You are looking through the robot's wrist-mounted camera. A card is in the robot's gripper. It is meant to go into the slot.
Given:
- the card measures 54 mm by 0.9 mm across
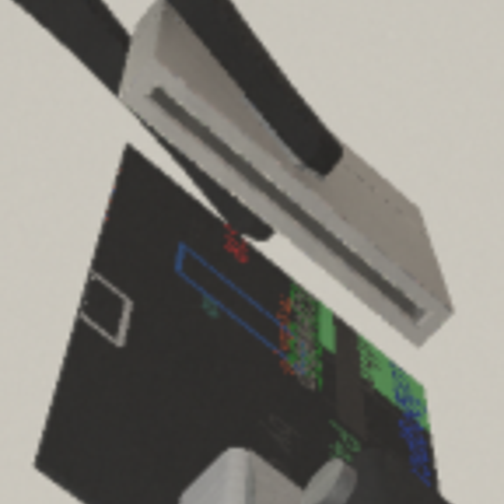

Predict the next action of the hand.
Tilt the card's tail end 2° to the right and 2° nearer to the camera, pivoting on its tip. Move the card 2.6 mm to the right and 0.8 mm further from the camera. Then push it straight in.
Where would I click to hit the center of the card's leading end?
(279, 270)
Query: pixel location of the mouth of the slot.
(291, 209)
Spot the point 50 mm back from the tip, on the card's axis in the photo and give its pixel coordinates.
(275, 446)
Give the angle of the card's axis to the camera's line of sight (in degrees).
23°
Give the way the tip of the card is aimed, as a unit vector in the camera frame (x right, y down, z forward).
[0.03, -0.48, 0.88]
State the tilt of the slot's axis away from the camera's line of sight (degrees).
18°
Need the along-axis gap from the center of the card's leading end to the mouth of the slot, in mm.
28.6 mm
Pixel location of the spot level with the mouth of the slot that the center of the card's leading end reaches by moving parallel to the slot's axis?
(273, 206)
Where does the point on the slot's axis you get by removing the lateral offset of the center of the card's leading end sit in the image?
(299, 274)
